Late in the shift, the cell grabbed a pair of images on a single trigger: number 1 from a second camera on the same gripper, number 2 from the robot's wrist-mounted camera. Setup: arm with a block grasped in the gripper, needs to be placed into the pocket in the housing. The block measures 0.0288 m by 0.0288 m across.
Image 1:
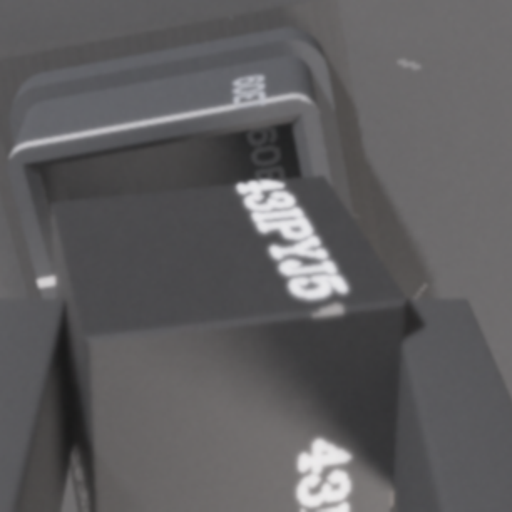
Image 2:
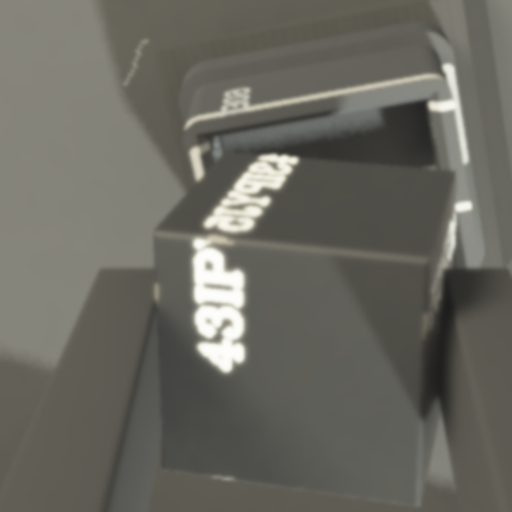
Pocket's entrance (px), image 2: (338, 222)
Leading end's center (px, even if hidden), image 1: (190, 306)
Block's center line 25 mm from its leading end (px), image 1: (245, 447)

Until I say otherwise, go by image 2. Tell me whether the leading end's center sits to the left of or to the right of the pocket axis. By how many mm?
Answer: Left, 0.4 mm

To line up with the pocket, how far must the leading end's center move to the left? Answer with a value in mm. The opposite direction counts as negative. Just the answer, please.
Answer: -0.4
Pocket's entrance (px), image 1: (189, 264)
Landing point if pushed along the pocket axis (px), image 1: (193, 257)

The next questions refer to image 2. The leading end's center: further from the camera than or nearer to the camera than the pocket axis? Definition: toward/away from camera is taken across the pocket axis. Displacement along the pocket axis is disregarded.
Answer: Further

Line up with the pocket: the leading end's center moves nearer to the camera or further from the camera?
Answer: Nearer
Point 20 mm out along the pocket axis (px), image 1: (184, 354)

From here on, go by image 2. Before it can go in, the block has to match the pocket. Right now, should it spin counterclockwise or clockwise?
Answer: counterclockwise

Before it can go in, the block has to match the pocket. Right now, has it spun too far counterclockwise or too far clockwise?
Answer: clockwise
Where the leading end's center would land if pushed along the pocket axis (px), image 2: (335, 227)
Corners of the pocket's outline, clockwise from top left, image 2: (207, 141), (429, 101), (462, 298), (253, 334)
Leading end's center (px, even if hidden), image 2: (337, 267)
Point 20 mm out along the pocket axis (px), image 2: (342, 294)
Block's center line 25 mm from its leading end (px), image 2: (289, 366)

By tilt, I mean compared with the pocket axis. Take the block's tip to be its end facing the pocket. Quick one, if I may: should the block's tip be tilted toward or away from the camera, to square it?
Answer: Toward

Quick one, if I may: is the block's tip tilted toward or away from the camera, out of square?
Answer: Away

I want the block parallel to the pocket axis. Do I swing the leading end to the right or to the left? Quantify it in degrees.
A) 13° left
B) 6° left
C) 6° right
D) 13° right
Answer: A

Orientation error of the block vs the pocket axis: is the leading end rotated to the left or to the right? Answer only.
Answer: Right
